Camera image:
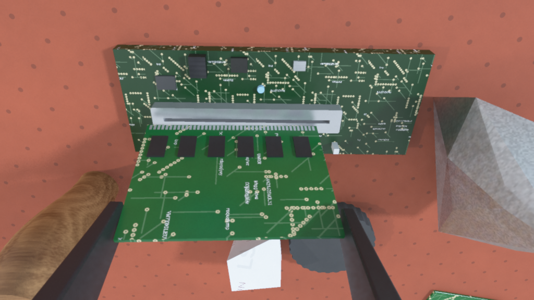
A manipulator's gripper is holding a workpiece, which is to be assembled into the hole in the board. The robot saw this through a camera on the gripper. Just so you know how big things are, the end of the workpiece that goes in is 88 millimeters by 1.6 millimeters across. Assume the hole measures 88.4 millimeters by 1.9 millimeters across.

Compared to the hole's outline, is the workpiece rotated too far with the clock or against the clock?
with

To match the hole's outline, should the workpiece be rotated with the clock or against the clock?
against

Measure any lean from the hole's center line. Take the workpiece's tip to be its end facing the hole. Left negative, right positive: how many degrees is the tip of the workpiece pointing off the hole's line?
-4°

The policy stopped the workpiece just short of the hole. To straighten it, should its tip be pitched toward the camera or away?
Its tip should be pitched away from the camera.

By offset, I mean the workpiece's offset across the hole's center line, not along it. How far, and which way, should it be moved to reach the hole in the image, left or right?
6.8 mm right

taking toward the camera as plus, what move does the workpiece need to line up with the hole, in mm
+2.0 mm
